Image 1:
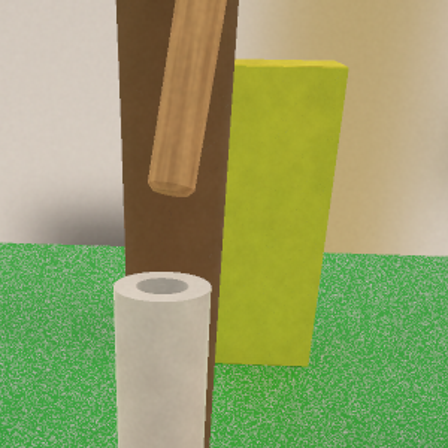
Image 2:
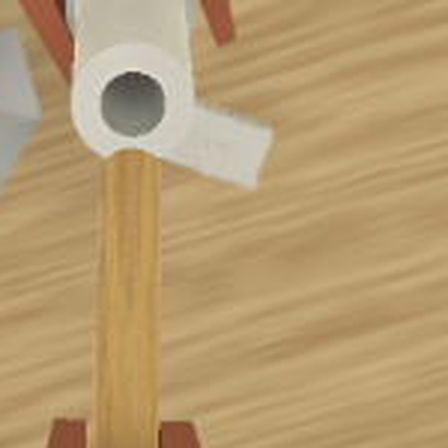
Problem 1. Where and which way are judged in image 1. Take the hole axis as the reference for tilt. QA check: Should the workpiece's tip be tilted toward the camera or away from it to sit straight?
The tip should be tilted 19° away from the camera.

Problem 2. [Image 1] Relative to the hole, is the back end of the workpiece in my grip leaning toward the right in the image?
Yes

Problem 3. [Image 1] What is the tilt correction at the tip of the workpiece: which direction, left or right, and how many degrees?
Right, 9°

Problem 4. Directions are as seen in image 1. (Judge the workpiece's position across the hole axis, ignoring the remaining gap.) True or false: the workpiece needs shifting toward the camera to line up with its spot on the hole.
True

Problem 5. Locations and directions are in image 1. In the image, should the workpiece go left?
Yes

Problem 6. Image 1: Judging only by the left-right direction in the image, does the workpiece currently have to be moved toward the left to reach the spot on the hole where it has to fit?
Yes

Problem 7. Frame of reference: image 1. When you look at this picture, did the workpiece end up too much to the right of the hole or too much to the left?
right
